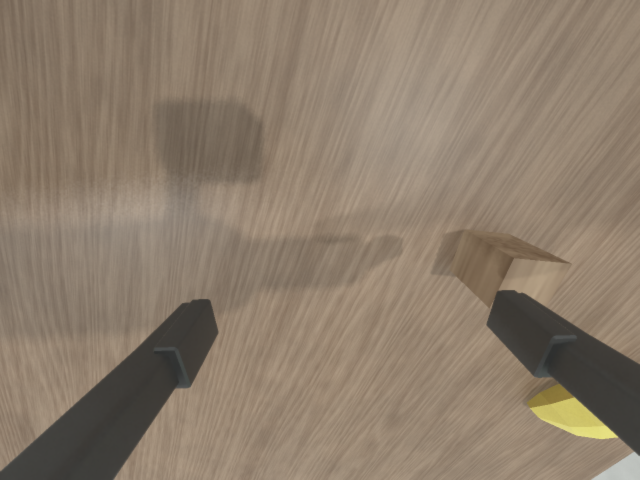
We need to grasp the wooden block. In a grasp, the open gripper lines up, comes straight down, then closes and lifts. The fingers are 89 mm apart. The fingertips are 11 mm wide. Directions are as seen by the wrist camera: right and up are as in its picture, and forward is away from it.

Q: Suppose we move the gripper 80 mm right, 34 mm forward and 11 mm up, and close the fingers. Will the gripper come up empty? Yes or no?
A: No
